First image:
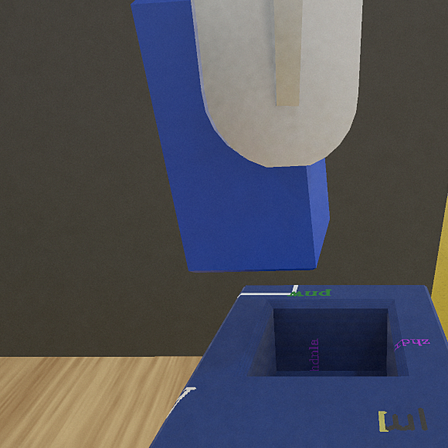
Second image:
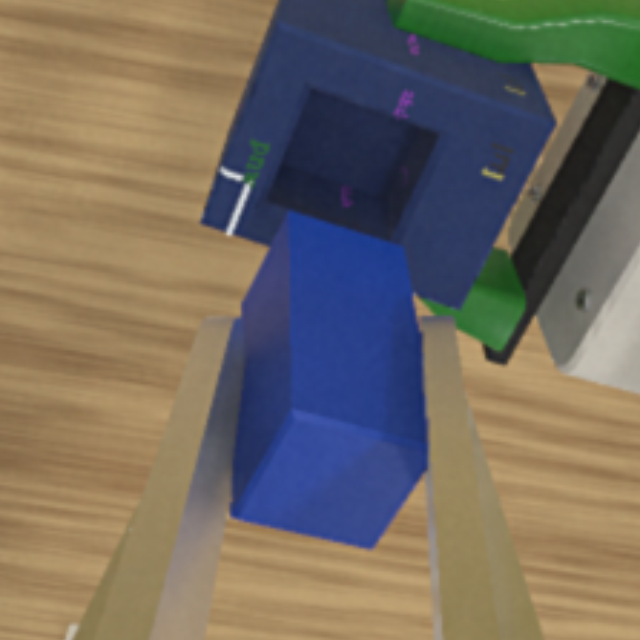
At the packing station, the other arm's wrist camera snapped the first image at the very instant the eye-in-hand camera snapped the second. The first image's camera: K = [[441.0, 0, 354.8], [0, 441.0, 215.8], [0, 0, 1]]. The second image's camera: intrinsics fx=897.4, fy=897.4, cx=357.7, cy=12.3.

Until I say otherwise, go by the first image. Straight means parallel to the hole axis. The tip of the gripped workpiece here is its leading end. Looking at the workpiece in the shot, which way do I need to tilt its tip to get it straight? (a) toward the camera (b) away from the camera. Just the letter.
a
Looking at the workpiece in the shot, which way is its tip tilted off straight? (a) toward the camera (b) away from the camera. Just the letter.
b
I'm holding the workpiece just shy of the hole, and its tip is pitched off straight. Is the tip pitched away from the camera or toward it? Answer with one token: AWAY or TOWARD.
AWAY
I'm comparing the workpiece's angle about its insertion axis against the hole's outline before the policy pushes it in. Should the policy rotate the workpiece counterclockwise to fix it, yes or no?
Yes.
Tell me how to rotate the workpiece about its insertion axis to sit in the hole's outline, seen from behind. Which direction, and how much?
Counterclockwise, 3 degrees
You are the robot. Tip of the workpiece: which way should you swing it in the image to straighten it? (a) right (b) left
b
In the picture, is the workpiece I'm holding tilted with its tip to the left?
No
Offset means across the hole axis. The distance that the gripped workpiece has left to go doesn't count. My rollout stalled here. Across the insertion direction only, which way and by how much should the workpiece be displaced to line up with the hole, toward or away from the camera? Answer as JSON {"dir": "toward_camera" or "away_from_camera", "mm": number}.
{"dir": "toward_camera", "mm": 3}
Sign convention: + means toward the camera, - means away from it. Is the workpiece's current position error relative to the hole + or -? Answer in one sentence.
The error is -.
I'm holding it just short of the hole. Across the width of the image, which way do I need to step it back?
To the right.
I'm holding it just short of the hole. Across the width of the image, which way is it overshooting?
To the left.
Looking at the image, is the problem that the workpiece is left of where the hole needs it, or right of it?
It's left of it.
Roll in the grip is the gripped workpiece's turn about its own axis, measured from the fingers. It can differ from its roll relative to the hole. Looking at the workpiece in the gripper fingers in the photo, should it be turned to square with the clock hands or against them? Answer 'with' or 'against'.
against
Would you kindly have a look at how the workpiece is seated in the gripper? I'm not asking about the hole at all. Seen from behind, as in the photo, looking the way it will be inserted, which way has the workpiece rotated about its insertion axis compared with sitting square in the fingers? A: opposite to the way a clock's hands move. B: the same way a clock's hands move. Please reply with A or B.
B
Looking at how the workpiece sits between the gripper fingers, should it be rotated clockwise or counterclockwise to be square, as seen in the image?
Counterclockwise
